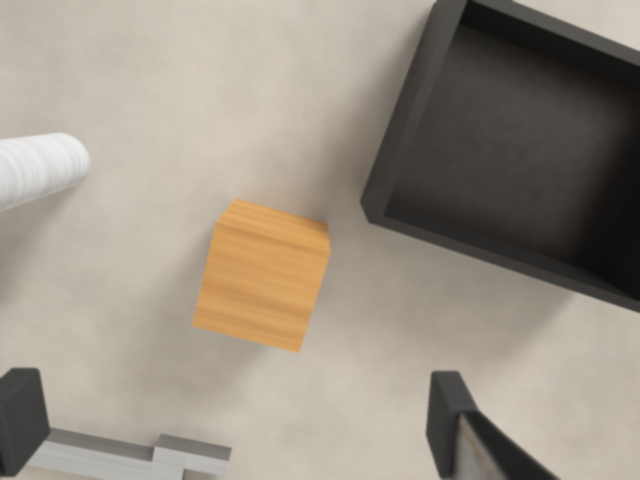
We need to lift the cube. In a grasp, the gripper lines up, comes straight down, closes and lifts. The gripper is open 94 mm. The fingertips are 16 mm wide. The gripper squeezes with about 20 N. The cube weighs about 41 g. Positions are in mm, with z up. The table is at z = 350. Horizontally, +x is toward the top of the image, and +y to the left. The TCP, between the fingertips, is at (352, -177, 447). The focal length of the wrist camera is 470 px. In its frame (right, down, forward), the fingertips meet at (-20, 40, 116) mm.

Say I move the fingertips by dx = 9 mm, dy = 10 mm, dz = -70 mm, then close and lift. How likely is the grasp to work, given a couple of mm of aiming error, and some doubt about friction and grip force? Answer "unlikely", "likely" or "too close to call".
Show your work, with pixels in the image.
Open fingertips: (117, 268) and (361, 270)
Their height above the table: 27 mm
Way in: clear.
The fingers overlap it by 14 mm from their tips.
Width at the pads: 42 mm
Once gripped, the pads press on it about 5° from head-on.
Weight: about 41 g
Center of mass: (265, 270), 3 mm horizontally from the middle of where it's gripped
The pads can hold that.
Answer: likely
